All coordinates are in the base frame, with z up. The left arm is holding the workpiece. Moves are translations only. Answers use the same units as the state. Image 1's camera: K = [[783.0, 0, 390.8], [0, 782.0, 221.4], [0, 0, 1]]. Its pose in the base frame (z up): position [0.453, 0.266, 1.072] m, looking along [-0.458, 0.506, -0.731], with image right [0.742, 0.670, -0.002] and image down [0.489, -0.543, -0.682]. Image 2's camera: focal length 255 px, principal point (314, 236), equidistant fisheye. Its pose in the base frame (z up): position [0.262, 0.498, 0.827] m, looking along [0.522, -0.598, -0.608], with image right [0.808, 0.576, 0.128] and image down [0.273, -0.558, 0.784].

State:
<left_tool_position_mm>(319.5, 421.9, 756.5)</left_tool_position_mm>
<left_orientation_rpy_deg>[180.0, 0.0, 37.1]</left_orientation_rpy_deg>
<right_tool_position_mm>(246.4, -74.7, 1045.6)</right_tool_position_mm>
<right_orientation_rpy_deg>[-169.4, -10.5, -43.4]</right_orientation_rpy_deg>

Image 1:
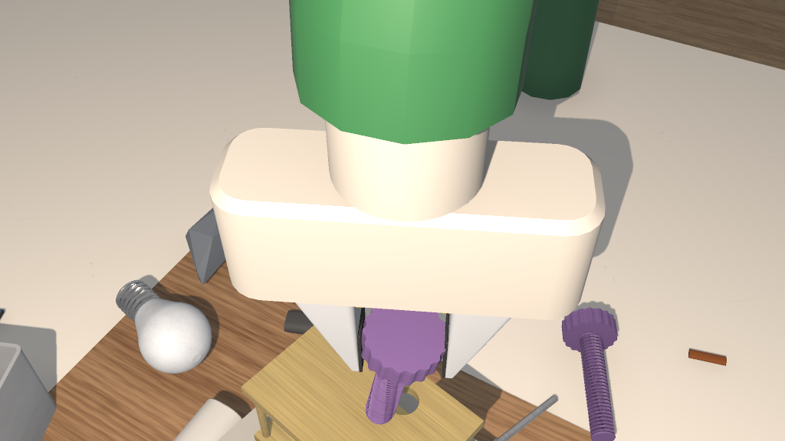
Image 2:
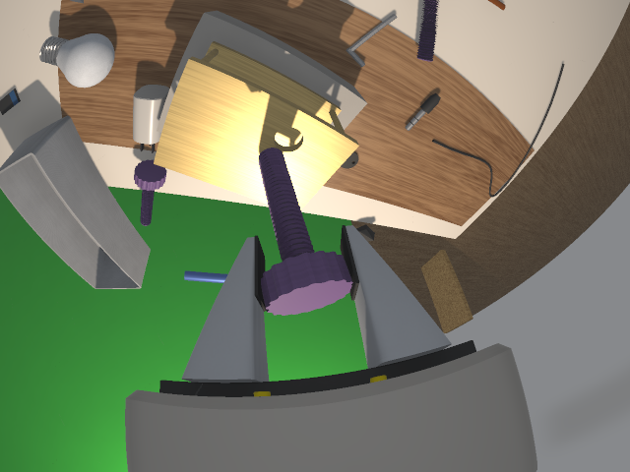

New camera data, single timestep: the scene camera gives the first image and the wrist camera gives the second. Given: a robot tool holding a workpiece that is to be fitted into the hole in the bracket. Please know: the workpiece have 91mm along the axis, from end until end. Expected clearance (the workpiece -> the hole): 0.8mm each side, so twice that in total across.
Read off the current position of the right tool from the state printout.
(246.4, -74.7, 1045.6)

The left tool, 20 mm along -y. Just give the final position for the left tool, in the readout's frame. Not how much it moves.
(319.5, 401.9, 756.5)

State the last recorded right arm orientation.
[-169.4, -10.5, -43.4]
